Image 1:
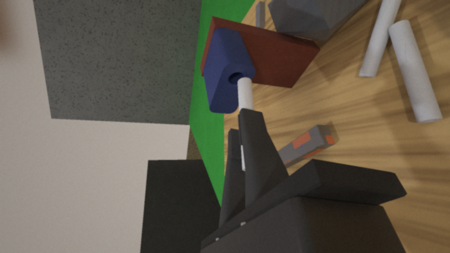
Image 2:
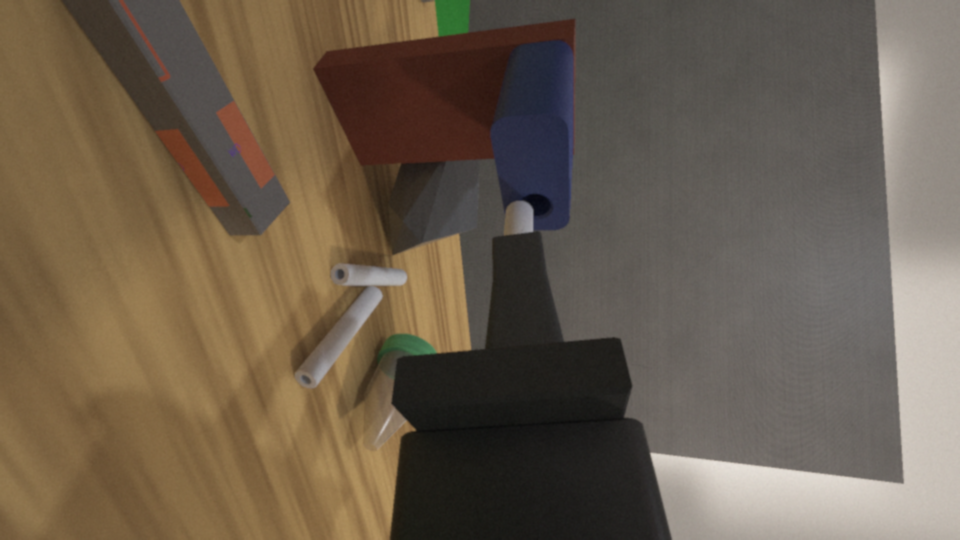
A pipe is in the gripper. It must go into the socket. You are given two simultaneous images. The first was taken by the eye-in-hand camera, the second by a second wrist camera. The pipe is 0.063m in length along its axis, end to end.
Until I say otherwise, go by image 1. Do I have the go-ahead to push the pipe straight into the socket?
No. Tilt the pipe's tail end 11.4° right and 6.0° towards the camera, pivoting on its tip. Shift the pipe 0.005 m left and 0.003 m towards the camera. Then slide it straight in.
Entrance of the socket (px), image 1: (236, 79)
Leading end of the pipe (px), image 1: (244, 82)
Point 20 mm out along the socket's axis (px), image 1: (242, 99)
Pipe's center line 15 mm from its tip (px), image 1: (245, 99)
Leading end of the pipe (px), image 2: (519, 212)
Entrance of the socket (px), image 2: (535, 207)
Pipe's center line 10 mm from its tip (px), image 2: (518, 228)
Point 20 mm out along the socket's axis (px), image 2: (530, 248)
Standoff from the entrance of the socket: 0.002 m
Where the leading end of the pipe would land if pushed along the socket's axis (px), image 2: (520, 208)
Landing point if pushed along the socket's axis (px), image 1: (243, 80)
